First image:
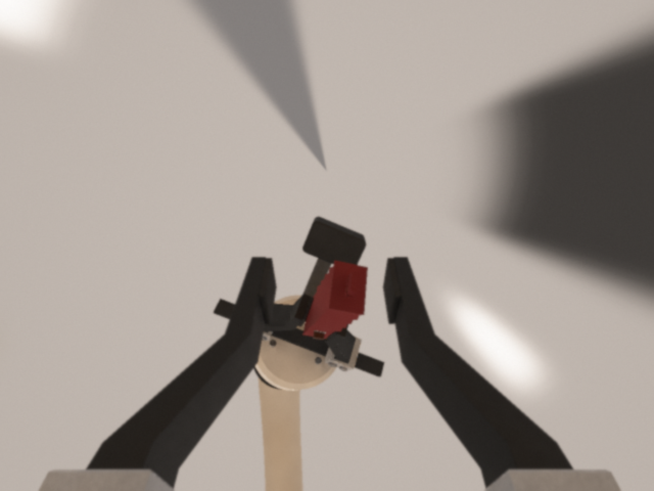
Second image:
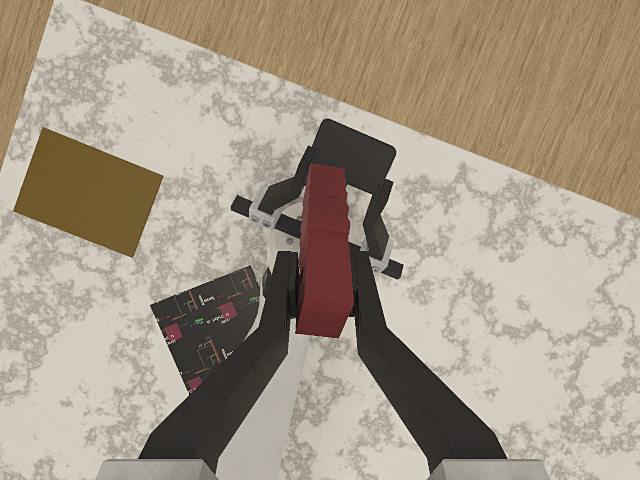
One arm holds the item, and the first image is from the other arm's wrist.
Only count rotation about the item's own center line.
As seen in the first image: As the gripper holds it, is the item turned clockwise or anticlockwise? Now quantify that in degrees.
anticlockwise, 11°
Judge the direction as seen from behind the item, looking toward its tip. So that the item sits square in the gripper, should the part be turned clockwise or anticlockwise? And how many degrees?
anticlockwise, 11°
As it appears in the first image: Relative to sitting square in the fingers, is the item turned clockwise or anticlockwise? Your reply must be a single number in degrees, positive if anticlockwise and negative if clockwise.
+11
